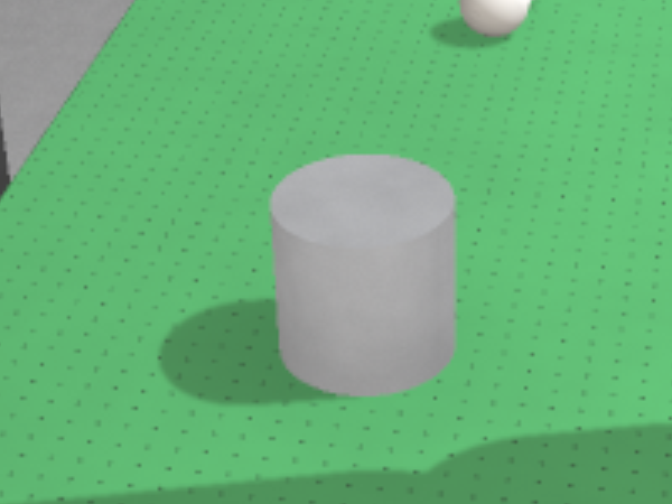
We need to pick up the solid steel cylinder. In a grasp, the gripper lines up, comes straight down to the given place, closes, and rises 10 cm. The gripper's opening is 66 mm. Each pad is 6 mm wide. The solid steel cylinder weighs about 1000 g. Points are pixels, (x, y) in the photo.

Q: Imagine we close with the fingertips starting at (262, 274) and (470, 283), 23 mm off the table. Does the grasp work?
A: Yes.
